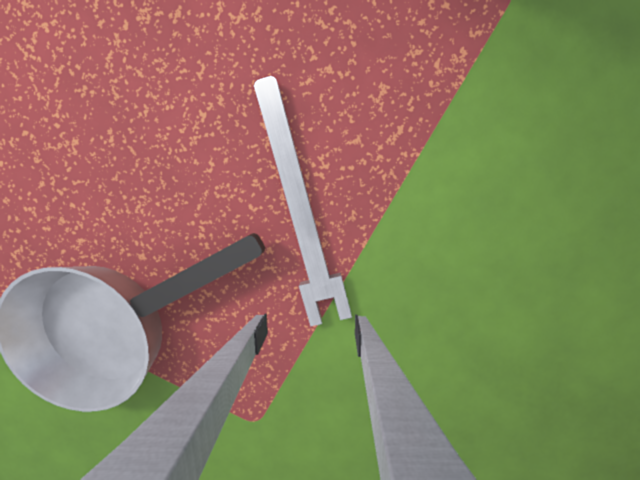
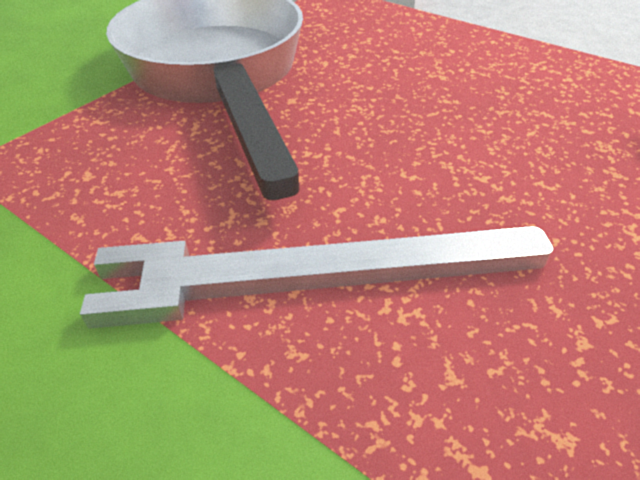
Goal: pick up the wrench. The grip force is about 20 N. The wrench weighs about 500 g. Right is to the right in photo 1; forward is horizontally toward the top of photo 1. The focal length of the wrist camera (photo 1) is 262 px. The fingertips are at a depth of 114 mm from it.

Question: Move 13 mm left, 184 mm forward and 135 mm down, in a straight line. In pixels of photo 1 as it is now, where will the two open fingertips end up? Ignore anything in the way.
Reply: (283, 31) and (330, 29)

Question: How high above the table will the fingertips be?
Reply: 24 mm

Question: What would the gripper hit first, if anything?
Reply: Nothing

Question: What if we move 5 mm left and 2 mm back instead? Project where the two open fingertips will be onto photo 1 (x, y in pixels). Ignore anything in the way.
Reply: (256, 327) and (343, 329)

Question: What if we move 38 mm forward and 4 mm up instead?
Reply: (261, 240) and (357, 239)

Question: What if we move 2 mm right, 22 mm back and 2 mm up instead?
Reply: (272, 370) and (357, 372)

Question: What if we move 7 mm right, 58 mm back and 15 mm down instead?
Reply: (290, 408) and (362, 411)
